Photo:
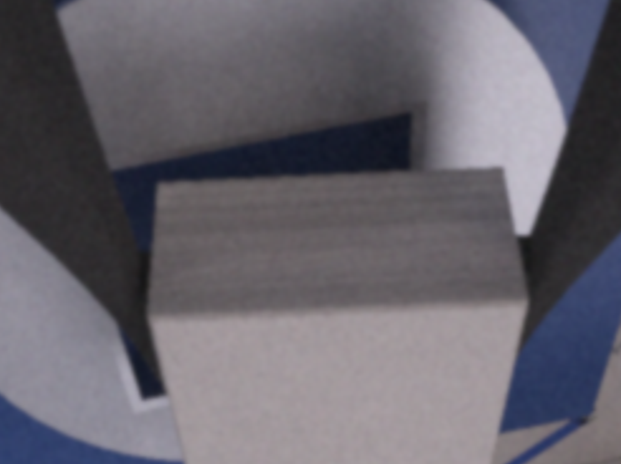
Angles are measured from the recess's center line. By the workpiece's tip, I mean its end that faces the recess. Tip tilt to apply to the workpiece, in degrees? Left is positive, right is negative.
+10°
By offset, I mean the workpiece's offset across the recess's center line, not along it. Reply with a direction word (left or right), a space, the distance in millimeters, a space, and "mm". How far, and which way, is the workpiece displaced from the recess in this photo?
right 11.0 mm
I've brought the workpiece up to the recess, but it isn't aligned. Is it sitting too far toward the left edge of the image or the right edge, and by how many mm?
The right edge, 11.0 mm
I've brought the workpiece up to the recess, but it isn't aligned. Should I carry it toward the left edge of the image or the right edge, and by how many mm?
The left edge, 11.0 mm
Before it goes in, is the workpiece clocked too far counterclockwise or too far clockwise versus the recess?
clockwise
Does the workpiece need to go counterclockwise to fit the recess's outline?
Yes
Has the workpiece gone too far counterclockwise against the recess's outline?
No
